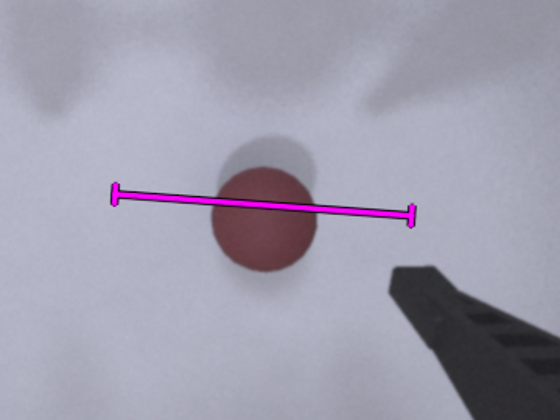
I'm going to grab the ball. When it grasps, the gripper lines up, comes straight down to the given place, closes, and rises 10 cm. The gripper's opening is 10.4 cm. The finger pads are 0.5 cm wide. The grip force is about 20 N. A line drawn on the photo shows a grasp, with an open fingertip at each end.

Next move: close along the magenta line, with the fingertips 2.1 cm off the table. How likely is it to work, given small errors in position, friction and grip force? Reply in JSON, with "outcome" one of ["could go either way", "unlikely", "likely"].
{"outcome": "likely"}
